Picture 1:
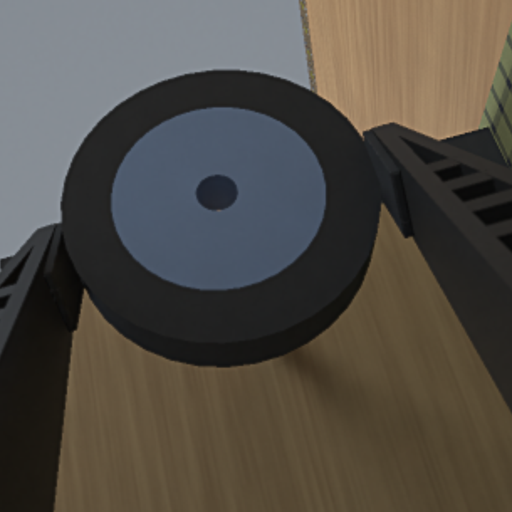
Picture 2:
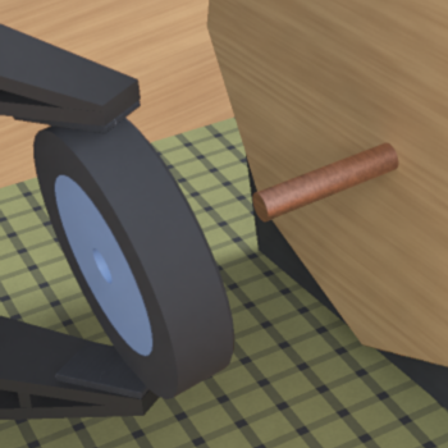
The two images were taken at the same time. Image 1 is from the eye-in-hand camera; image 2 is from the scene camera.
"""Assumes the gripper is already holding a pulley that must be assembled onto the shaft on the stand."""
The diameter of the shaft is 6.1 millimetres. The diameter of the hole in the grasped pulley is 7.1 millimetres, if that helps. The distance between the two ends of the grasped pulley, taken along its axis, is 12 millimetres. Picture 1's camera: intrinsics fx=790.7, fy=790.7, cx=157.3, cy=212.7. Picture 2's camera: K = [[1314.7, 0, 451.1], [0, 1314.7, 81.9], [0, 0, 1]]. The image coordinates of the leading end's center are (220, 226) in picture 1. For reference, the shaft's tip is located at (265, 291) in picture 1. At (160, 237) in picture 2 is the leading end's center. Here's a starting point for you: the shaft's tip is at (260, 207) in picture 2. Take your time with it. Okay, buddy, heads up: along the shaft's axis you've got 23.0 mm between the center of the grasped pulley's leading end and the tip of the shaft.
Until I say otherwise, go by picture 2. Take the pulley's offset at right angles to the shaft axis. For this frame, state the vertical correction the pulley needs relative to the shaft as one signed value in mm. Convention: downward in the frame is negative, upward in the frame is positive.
-1.6 mm

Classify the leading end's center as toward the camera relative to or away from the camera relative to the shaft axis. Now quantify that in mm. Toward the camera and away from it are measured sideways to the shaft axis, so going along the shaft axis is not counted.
6.4 mm toward

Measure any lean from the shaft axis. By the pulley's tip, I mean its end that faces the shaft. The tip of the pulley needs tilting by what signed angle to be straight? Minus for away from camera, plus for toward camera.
-3°

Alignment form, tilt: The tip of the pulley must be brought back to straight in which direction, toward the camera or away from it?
The tip must be brought back 3° away from the camera.

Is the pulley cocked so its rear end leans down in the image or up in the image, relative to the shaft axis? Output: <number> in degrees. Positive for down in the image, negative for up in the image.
5

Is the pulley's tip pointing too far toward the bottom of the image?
No

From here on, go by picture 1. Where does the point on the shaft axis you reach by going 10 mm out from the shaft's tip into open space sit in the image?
(260, 271)

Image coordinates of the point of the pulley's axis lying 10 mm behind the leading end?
(217, 197)

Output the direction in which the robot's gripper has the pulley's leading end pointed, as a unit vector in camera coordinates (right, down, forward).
[0.12, 0.51, 0.85]

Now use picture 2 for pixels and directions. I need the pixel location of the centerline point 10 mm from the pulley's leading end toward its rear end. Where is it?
(111, 261)

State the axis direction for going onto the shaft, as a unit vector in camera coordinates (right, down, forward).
[0.80, -0.29, 0.52]

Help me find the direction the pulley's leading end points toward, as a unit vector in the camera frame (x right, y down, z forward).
[0.79, -0.39, 0.48]

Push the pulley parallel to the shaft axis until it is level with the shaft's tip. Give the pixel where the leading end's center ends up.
(269, 194)

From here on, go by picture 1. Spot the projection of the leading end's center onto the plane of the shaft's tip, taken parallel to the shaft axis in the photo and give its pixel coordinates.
(237, 278)
